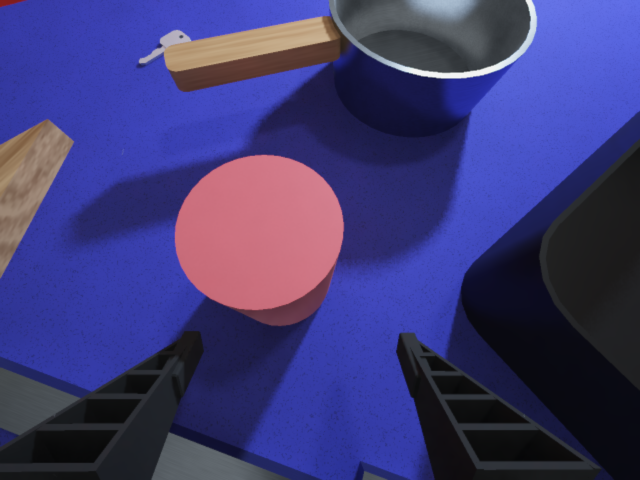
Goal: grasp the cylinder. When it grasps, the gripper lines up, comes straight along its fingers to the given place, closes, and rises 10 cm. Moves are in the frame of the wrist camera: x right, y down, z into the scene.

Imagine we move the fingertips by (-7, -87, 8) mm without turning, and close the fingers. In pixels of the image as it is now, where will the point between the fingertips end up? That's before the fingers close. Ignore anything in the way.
(285, 127)

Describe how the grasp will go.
The fingers miss it, and close on air.
